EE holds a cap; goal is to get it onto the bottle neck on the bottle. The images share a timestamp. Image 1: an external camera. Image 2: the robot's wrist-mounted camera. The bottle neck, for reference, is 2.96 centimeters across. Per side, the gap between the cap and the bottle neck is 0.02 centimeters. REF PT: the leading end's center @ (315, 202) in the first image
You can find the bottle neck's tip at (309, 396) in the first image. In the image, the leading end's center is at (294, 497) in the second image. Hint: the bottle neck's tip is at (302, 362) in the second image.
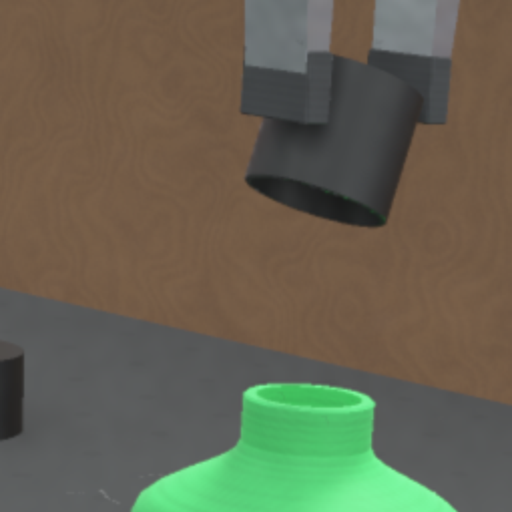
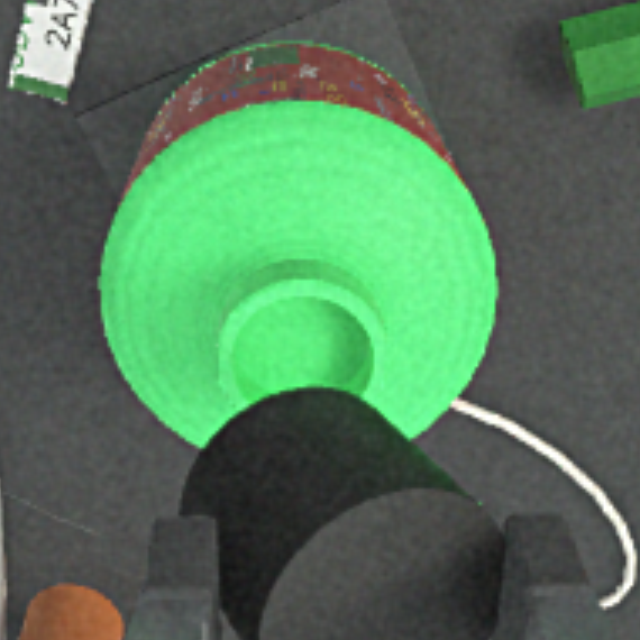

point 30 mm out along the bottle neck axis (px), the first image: (319, 266)
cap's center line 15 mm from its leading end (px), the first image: (334, 139)
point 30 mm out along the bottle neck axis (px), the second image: (307, 448)
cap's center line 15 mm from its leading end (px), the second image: (339, 552)
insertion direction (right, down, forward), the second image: [0.04, -0.57, 0.82]
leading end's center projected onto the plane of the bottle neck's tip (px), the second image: (289, 359)
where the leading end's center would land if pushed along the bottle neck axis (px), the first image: (301, 397)

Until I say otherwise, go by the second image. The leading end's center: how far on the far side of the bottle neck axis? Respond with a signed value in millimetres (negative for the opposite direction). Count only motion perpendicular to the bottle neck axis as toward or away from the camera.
-0.7

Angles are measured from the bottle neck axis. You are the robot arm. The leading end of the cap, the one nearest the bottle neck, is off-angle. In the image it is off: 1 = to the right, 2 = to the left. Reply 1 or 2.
2

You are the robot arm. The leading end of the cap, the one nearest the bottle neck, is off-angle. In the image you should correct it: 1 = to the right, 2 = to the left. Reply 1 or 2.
1

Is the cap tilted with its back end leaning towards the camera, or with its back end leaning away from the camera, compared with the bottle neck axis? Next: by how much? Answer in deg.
1° towards

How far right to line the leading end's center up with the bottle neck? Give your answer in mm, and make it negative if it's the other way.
2.2

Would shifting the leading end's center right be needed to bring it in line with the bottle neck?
yes
